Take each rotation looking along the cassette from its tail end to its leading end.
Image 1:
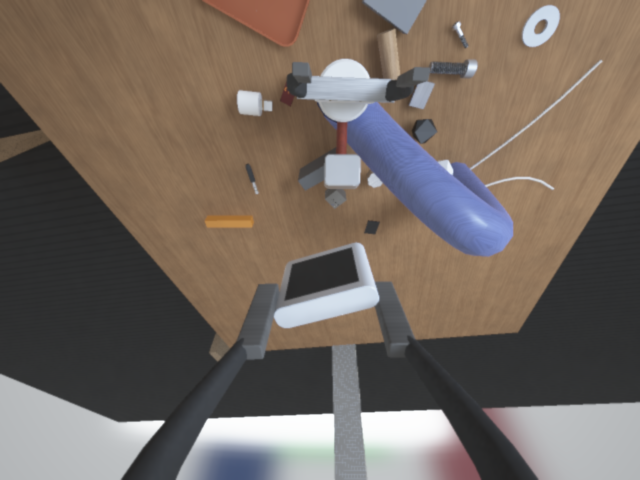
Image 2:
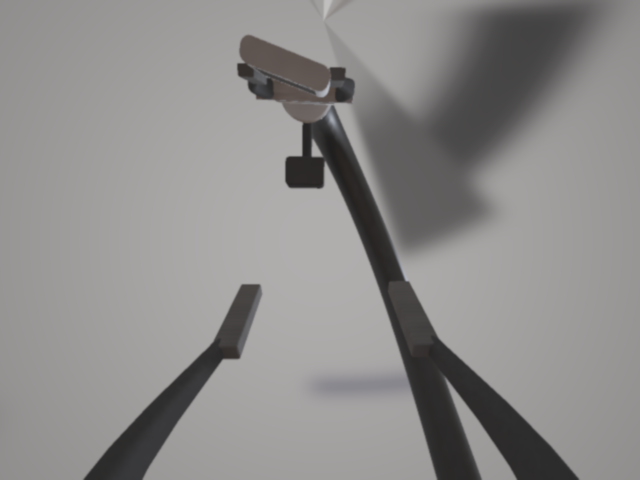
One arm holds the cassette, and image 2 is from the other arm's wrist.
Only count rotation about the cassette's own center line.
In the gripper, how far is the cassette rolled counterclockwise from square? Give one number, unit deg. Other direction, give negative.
17

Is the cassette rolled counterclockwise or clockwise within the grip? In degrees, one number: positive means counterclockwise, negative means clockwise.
17
